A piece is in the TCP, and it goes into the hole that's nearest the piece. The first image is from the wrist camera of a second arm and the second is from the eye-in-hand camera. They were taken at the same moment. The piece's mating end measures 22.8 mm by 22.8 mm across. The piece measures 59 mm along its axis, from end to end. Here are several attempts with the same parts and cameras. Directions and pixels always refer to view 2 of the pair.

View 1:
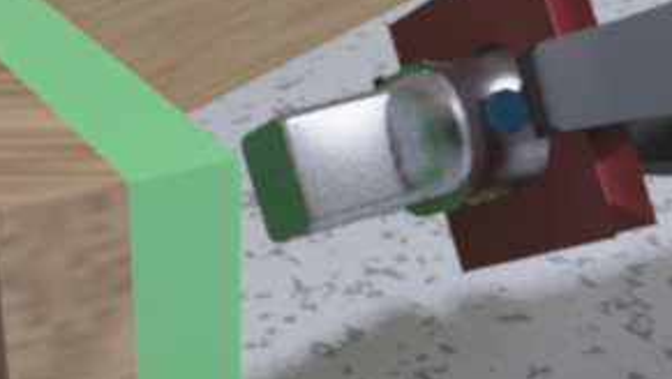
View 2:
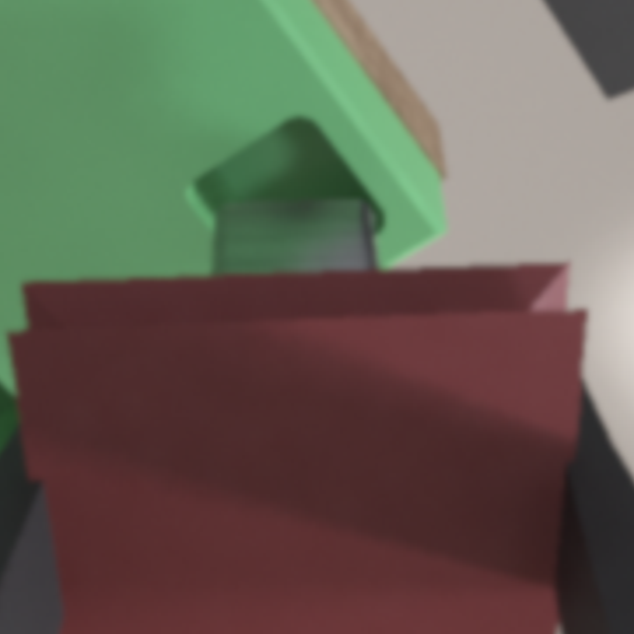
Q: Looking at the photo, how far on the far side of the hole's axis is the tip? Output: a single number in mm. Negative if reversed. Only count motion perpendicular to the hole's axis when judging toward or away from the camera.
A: 1.5
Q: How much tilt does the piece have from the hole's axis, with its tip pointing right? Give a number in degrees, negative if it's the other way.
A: -3
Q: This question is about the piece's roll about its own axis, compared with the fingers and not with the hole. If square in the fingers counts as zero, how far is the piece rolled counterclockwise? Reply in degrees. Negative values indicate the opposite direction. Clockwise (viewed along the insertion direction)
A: 0
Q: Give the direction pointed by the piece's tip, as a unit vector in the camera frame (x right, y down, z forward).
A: [-0.07, -0.50, 0.87]

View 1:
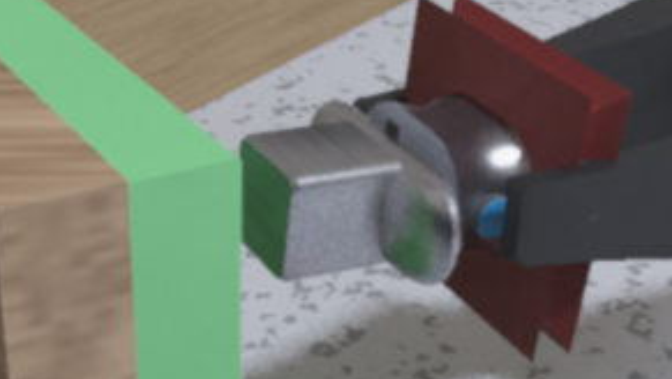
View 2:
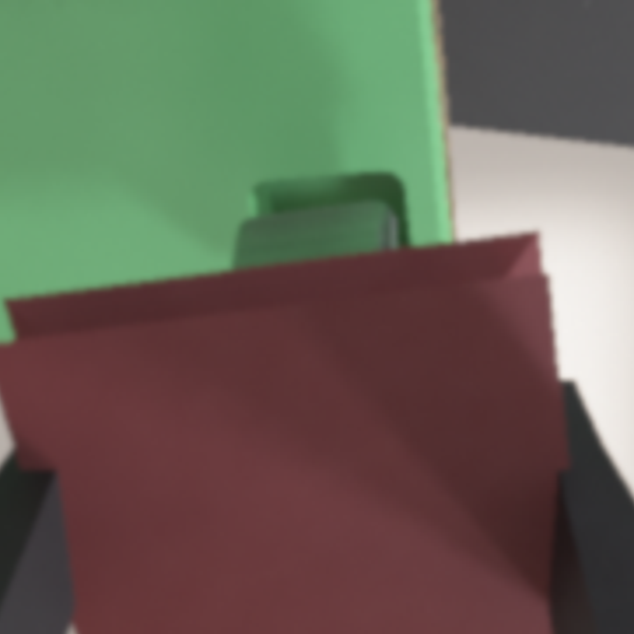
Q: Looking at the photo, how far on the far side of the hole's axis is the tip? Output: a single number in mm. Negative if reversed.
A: -2.8
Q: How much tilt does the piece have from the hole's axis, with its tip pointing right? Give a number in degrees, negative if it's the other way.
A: -1
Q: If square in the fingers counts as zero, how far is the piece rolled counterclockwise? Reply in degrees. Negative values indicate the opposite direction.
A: 8
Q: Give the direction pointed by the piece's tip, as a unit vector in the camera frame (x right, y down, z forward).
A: [0.00, -0.46, 0.89]

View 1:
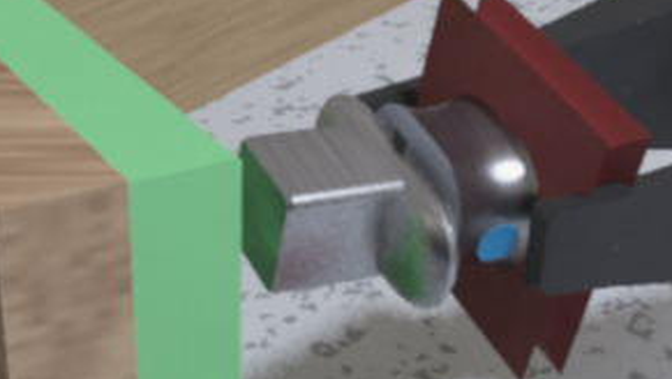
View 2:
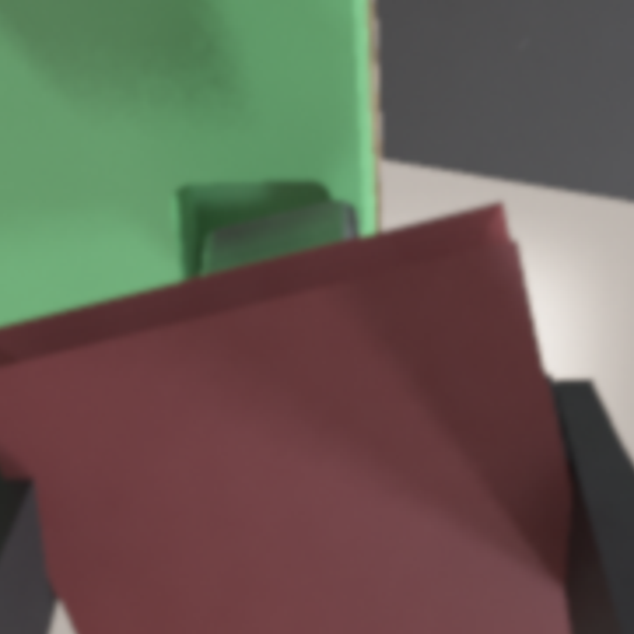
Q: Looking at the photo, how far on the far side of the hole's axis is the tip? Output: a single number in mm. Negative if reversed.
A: -1.3
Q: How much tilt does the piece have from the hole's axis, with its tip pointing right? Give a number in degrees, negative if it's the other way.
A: -4
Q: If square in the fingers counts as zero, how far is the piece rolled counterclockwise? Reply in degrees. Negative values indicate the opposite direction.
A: 14
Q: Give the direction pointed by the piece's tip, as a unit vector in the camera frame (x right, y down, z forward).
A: [-0.07, -0.44, 0.89]

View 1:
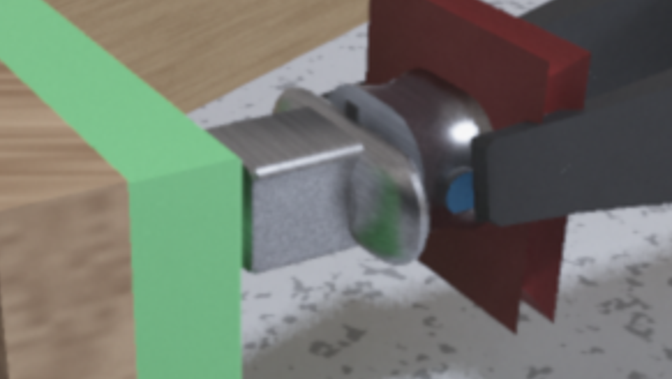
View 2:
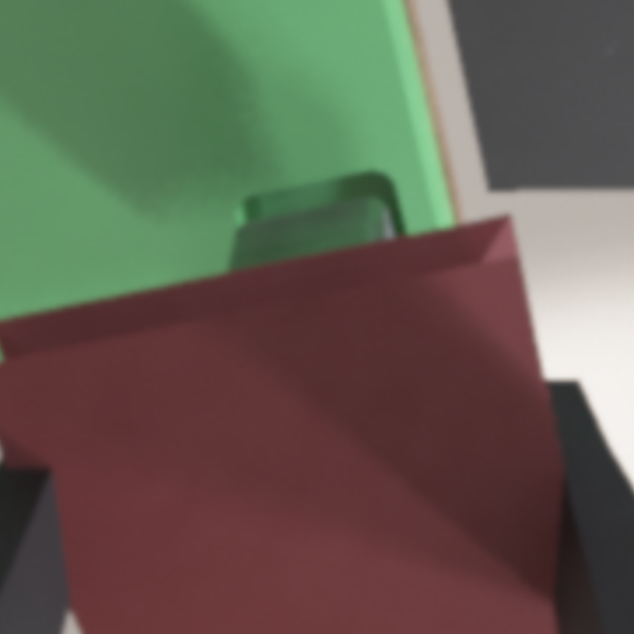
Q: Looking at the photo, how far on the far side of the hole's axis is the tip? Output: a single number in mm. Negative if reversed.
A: 0.3
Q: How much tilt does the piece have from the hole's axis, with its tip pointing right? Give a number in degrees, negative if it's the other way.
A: 0
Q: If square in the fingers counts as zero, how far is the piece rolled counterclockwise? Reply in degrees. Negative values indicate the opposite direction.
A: 13
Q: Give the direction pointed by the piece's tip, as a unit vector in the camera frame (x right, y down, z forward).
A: [0.01, -0.46, 0.89]

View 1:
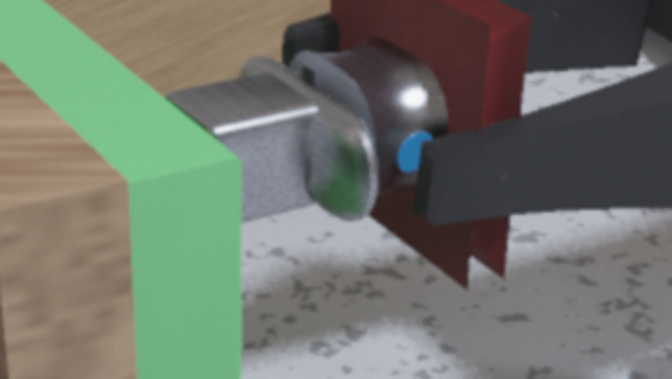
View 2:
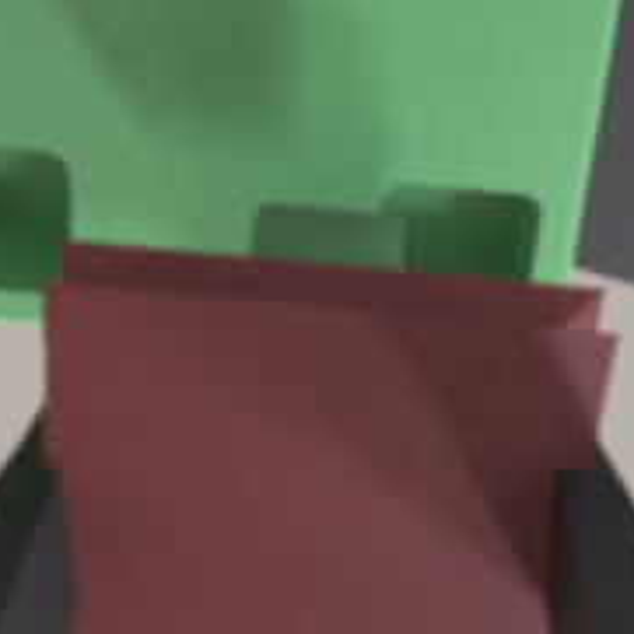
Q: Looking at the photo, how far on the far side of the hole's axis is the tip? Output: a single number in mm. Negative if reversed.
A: -1.6
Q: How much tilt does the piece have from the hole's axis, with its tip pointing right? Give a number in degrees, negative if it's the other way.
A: -1
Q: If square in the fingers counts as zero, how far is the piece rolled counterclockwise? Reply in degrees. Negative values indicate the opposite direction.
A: -6
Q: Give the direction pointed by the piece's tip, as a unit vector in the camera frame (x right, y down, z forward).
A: [0.00, -0.46, 0.89]
